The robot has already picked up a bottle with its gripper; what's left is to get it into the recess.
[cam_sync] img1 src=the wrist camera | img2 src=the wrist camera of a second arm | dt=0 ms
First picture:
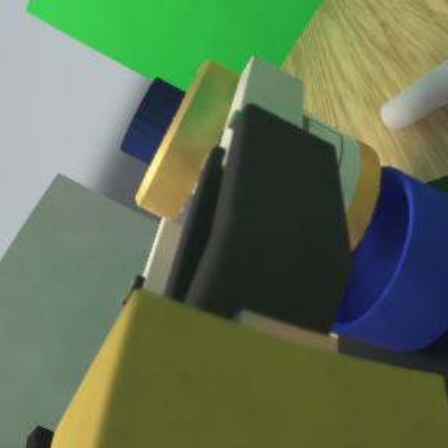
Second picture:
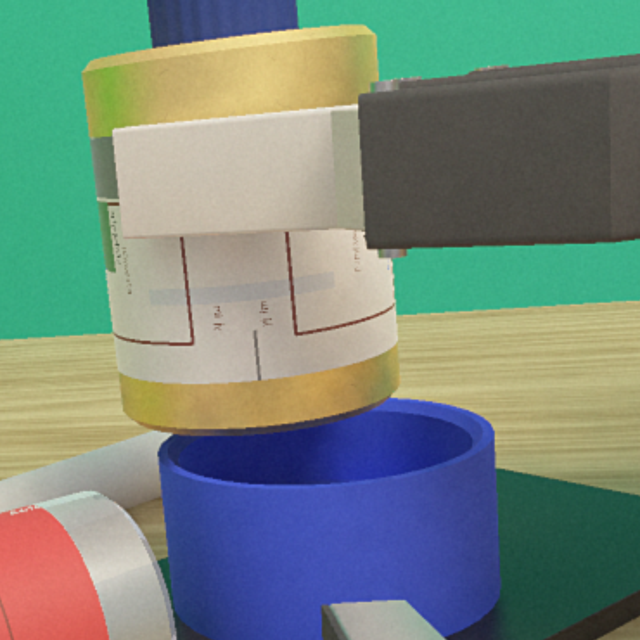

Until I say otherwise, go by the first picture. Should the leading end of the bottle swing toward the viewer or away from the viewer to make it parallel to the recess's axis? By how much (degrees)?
0.5° away
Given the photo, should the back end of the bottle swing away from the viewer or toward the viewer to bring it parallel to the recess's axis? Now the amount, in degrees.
0.5° toward
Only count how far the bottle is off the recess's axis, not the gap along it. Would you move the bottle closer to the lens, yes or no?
Yes
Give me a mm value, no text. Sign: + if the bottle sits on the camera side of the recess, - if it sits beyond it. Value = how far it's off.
-9
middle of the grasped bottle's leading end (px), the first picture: [339, 212]
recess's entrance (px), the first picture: [353, 247]
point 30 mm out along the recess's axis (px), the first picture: [284, 217]
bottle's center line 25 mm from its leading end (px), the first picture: [283, 186]
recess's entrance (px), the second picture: [321, 437]
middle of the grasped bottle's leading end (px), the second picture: [260, 401]
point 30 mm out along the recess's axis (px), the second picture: [311, 292]
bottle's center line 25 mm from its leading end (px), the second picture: [248, 282]
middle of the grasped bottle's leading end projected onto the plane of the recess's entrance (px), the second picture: [263, 435]
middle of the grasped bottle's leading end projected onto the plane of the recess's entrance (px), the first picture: [354, 219]
